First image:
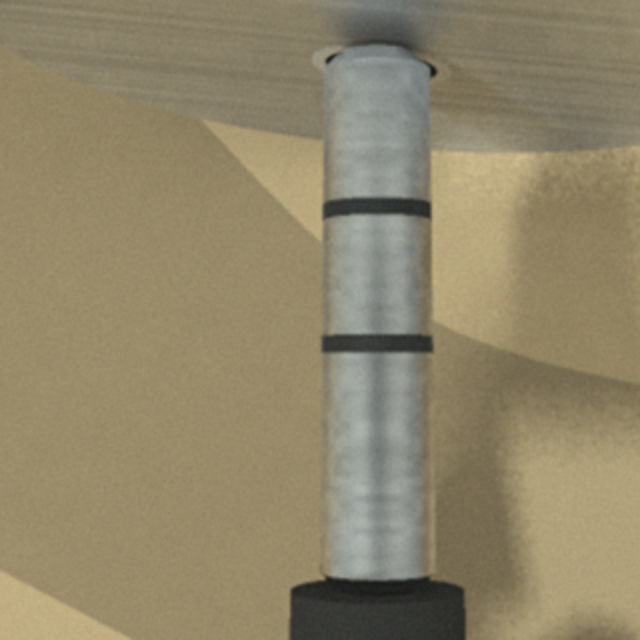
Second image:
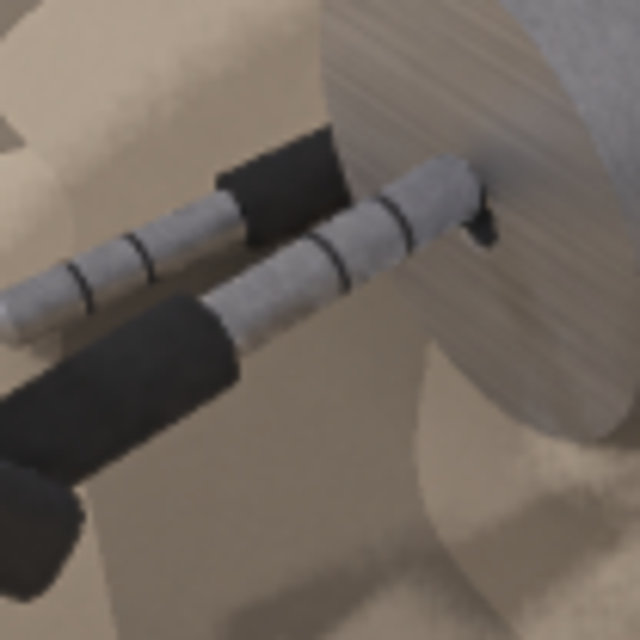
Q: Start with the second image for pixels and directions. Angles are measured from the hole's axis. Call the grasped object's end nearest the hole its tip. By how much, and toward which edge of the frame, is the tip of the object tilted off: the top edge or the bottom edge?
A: 5° toward the top edge
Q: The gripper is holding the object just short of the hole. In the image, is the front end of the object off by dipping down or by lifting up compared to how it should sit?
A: up
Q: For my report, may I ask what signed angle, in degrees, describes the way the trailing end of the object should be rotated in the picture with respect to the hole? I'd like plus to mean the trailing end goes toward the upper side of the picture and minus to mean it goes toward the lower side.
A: +5°
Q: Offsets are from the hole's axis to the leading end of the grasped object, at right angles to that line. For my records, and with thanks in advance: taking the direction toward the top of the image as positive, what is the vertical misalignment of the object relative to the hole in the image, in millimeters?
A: +3 mm
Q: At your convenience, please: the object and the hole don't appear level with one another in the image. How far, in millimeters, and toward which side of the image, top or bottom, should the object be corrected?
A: Toward the bottom, 3 mm
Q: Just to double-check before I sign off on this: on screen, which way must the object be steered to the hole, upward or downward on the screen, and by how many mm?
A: Downward, 3 mm
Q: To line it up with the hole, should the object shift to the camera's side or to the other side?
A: the other side
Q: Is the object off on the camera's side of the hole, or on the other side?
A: the camera's side
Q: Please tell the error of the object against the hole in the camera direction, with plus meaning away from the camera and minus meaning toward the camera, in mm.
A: -2 mm
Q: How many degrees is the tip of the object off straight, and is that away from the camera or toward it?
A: 3°, away from the camera
